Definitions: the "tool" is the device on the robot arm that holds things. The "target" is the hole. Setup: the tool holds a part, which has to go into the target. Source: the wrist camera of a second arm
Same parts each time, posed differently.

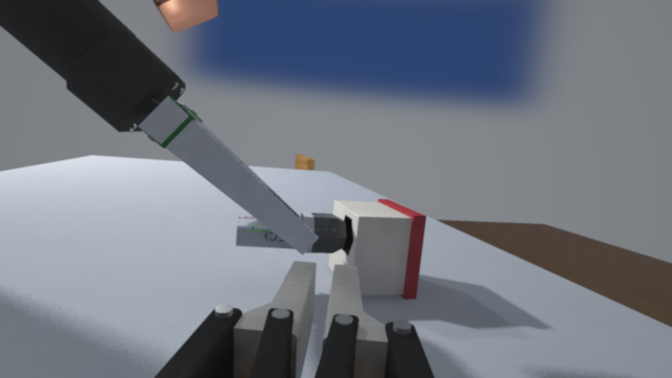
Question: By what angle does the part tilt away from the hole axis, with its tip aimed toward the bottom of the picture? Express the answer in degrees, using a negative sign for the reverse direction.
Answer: 1

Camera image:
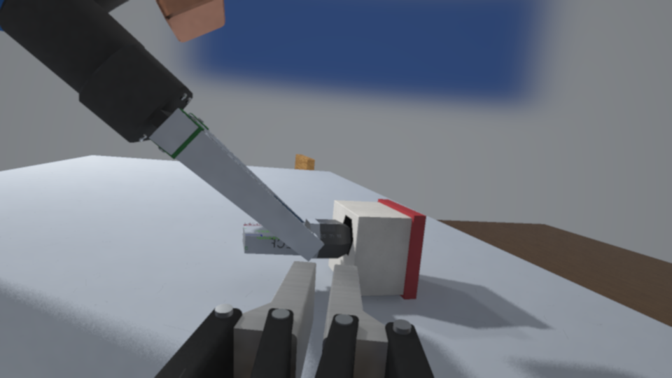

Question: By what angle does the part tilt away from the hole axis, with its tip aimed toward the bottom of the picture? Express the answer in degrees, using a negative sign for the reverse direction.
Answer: 0

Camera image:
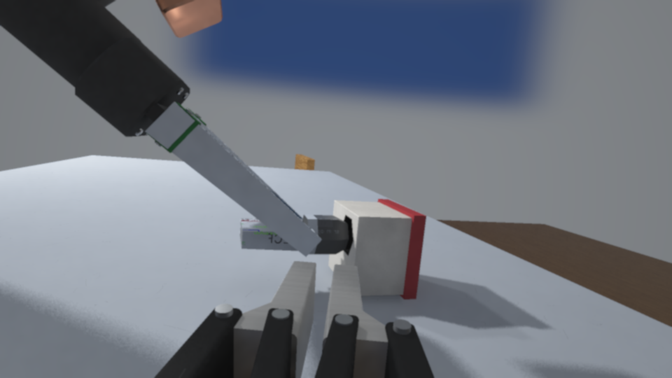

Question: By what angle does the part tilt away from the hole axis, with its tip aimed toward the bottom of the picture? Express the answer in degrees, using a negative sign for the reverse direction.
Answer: 0

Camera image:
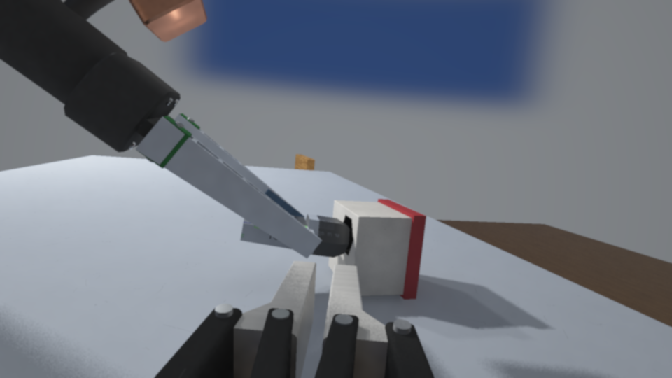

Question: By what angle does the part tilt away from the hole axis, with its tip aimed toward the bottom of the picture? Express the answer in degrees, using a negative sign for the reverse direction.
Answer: 7

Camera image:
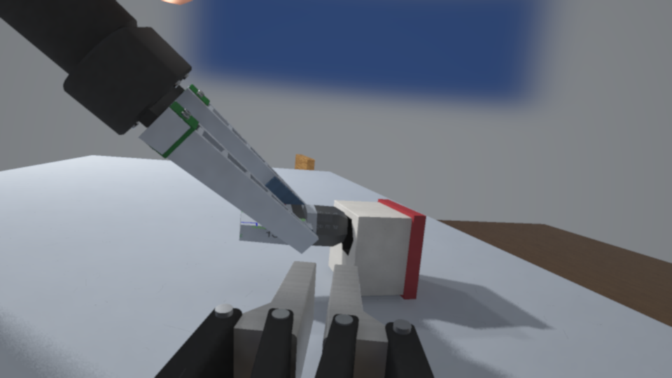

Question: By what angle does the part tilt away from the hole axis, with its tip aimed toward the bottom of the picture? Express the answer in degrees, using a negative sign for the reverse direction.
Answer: 2

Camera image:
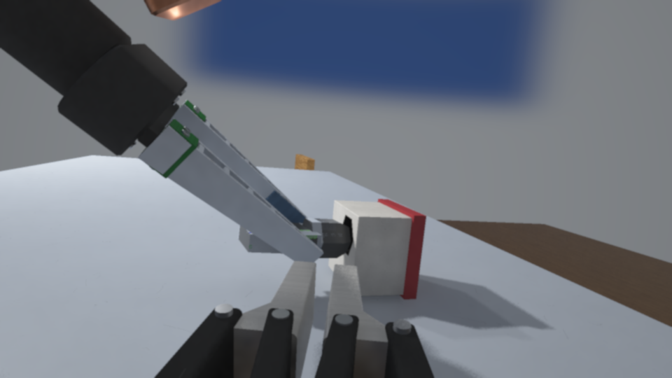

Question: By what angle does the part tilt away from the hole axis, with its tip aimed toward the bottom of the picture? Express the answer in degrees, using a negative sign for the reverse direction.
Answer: 0

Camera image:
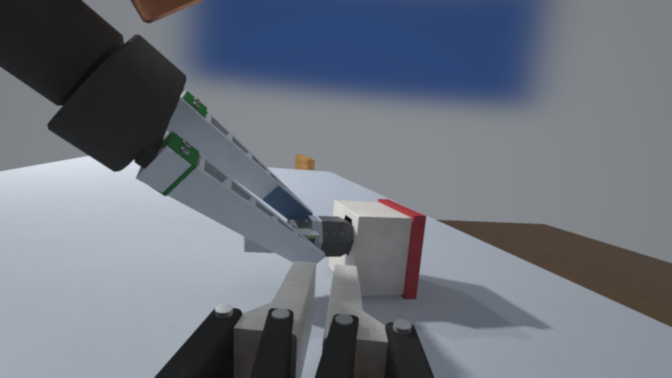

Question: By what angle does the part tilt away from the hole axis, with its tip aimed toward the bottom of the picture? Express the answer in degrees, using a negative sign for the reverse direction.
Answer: 0

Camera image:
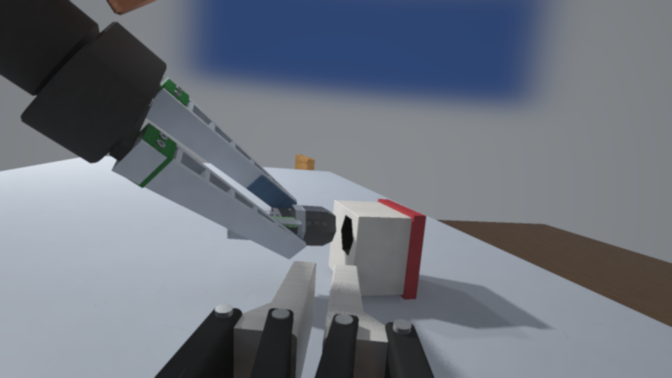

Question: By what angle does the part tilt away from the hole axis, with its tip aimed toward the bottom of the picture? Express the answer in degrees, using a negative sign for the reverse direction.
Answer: 1
